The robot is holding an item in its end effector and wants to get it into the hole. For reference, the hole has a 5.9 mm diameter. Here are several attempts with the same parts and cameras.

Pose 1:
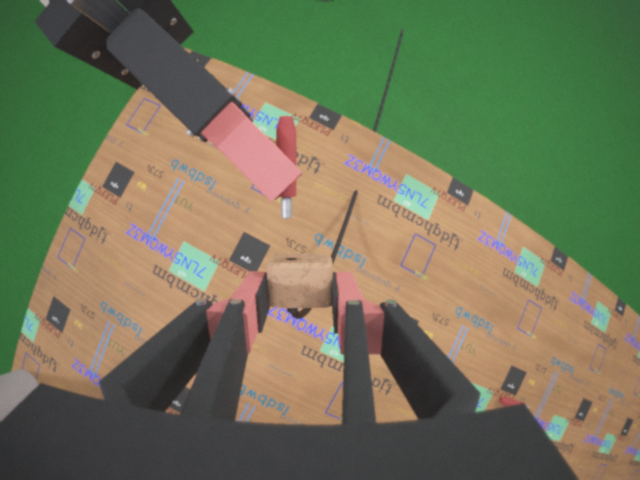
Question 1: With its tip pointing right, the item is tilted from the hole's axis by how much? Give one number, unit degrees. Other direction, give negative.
0

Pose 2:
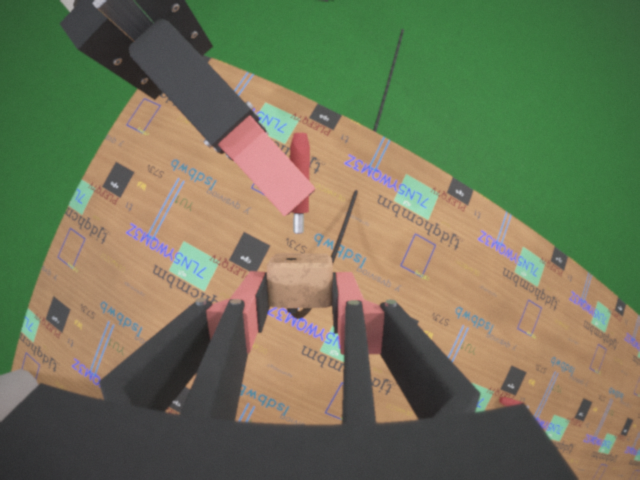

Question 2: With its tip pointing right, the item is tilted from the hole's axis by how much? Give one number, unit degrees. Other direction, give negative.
-1

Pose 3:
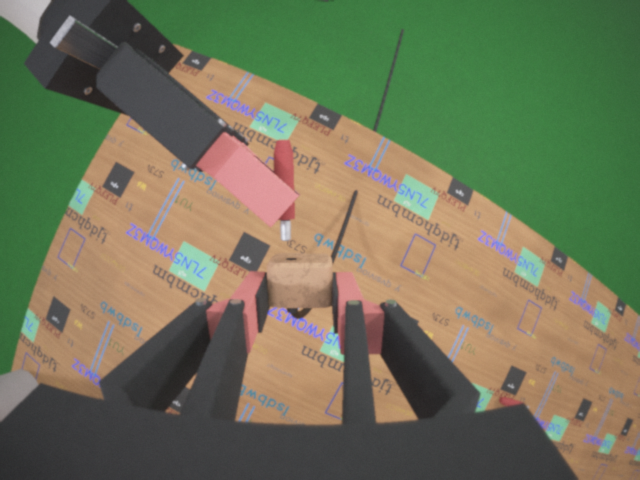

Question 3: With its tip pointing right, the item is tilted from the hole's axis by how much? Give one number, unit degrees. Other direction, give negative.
+1

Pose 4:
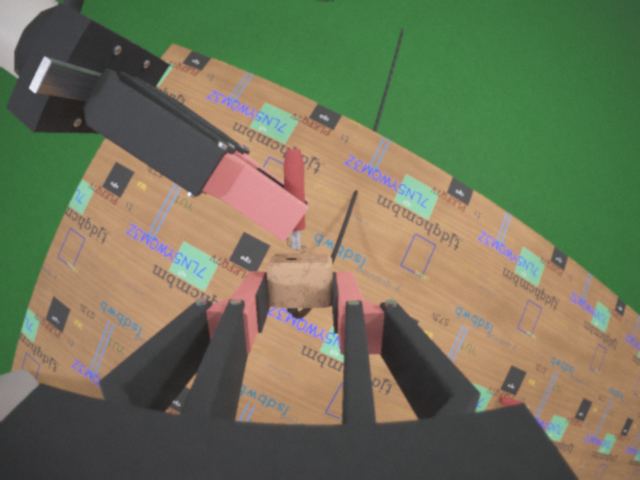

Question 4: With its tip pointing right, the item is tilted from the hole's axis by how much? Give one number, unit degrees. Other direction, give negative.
+1

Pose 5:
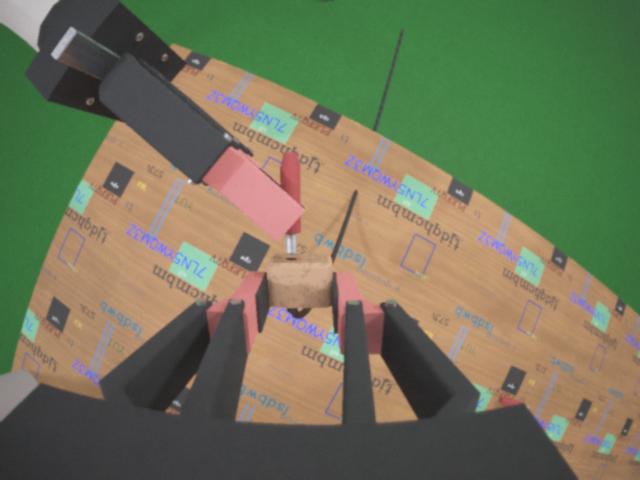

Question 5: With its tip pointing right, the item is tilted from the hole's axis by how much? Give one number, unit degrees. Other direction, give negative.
0

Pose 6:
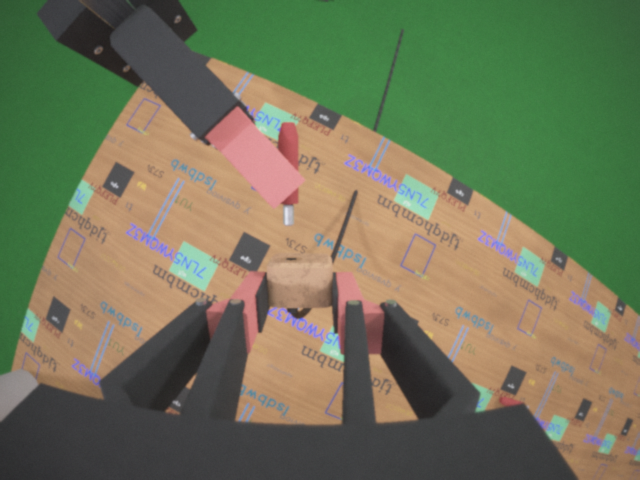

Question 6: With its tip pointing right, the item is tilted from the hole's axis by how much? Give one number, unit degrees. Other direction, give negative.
0

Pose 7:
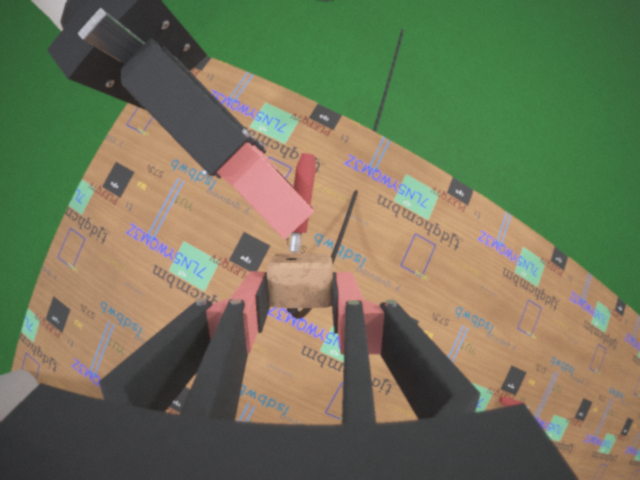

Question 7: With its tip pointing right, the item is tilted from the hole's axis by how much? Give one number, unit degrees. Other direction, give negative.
-8

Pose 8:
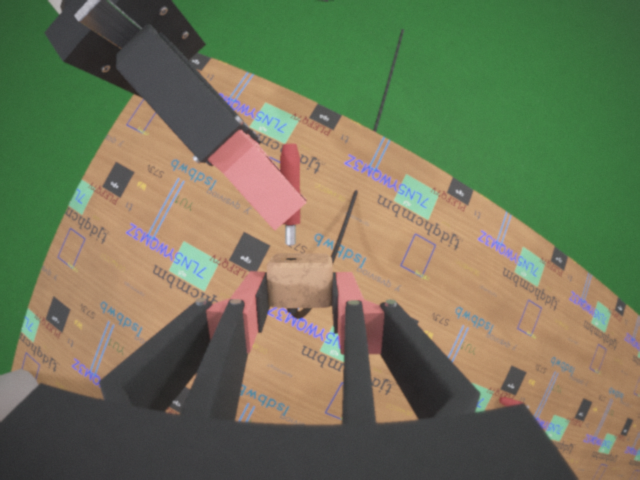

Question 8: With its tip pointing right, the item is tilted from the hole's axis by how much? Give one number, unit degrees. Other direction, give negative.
0
